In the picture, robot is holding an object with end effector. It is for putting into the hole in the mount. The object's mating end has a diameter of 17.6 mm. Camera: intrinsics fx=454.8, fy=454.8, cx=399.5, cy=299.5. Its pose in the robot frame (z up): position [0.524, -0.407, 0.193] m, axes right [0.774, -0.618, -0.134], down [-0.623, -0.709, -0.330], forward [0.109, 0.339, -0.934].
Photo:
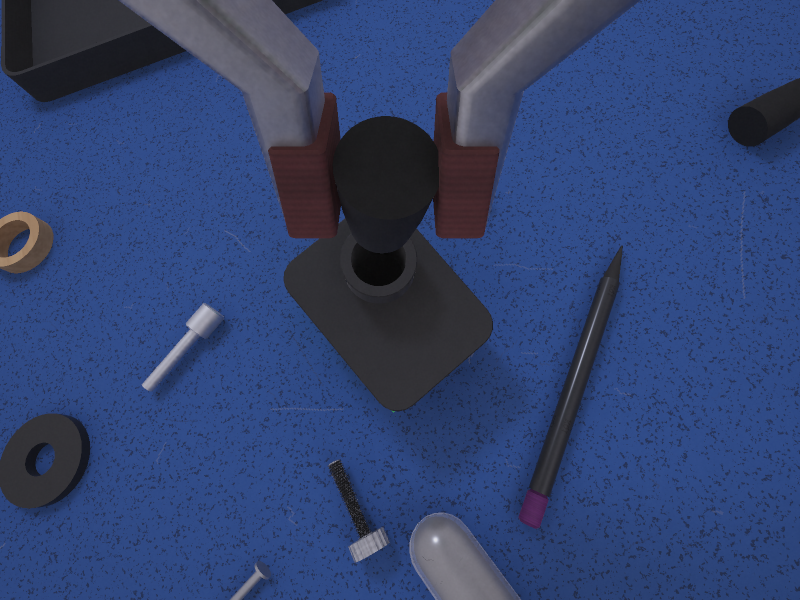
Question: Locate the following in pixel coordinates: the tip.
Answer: (381, 221)
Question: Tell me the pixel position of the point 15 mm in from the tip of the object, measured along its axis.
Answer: (384, 198)
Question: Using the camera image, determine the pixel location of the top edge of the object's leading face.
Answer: (381, 191)
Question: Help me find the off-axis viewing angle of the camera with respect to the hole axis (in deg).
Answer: 14
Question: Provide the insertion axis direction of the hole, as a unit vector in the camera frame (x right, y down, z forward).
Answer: [-0.03, 0.15, 0.99]
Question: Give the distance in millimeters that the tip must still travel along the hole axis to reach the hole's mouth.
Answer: Unclear when looking along the axis: probably 31 to 47 mm. A side view would help.
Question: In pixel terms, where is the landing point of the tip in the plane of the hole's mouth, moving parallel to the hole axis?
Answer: (383, 262)
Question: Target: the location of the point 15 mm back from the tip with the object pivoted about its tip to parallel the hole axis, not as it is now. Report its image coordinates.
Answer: (380, 198)
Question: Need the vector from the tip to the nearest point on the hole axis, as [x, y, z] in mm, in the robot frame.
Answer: [-0.4, 1.8, 0.5]
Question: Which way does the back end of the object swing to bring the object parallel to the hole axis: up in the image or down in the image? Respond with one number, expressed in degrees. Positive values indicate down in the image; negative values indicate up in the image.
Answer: 0
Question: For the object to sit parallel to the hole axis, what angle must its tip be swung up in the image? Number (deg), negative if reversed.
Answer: 0
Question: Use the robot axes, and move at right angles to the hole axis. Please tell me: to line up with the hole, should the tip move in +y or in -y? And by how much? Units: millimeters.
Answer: 1.8 mm +y
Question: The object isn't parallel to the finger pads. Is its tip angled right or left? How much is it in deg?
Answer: 4° left
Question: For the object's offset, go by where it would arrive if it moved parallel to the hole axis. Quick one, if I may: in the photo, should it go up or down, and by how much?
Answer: Up, 1.2 mm
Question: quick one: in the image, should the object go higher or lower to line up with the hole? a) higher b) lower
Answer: a
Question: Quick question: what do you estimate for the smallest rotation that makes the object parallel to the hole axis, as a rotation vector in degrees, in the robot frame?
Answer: [-2, -2, -1]
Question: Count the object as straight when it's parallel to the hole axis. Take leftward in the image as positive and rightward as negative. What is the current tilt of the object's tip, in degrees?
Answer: 3°
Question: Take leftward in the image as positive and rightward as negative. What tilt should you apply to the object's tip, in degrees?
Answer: -3°
